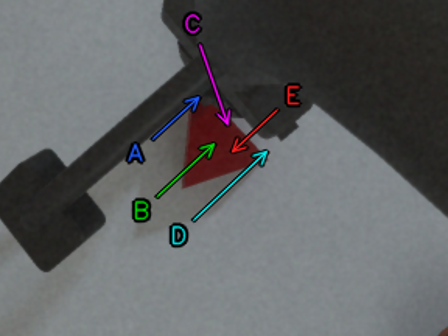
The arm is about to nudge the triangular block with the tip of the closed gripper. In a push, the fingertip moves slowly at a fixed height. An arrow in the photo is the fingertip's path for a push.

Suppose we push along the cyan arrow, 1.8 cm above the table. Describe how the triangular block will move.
It slides, and turns counterclockwise by about 20° (seen from above).
